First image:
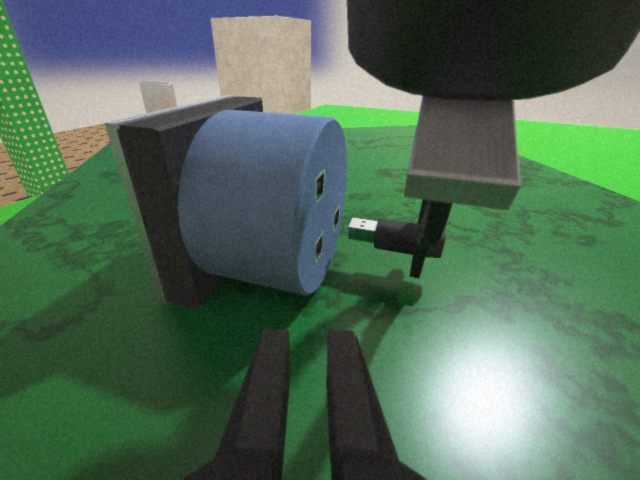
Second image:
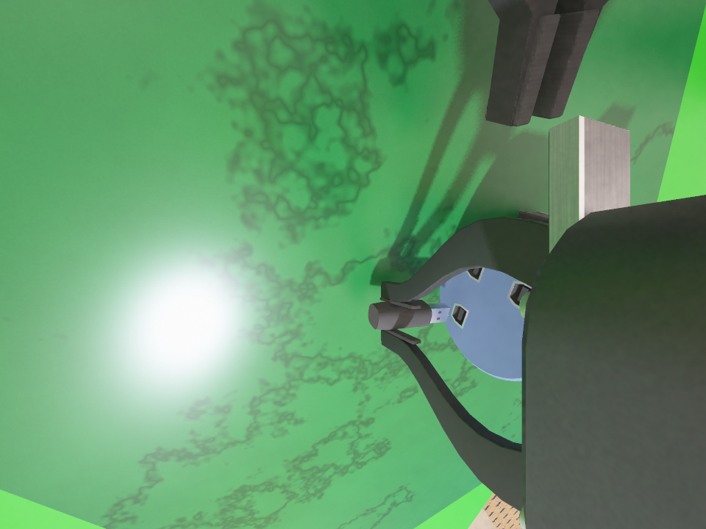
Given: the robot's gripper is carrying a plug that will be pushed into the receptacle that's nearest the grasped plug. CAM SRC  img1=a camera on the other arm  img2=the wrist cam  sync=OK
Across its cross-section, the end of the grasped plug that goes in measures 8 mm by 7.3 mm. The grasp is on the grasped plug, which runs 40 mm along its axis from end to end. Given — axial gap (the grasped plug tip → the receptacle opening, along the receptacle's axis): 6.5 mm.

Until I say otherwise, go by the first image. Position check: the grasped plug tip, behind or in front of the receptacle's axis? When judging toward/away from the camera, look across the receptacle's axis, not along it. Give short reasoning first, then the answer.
The first image: leading end at (349, 228), receptacle at (336, 219)
The second image: leading end at (444, 311), receptacle at (459, 314)
Let g be the gap along the axis, d the offset away from the first image's camera, and s the offset downward in the first image
s ≈ 3.3 mm
In the first image it looks 6.7 mm out along the axis: 0.98 g + 0.21 d = 6.7
In the second image it looks 6.9 mm out along the axis: 0.75 g + 0.6 d + 0.27 s = 6.9
Solving: g = 6.4 mm, d = 2.0 mm
=> behind

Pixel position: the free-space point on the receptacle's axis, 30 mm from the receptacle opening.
(404, 229)

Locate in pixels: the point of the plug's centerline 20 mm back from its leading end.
(394, 236)

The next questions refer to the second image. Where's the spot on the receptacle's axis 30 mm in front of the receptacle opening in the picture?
(407, 318)

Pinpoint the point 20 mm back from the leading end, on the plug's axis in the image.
(410, 313)

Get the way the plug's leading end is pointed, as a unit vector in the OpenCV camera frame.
[0.94, 0.00, 0.35]

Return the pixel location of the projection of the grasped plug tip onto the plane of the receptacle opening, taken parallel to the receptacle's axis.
(454, 310)

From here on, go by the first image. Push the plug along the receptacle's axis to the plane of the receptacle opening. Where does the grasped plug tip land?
(335, 226)
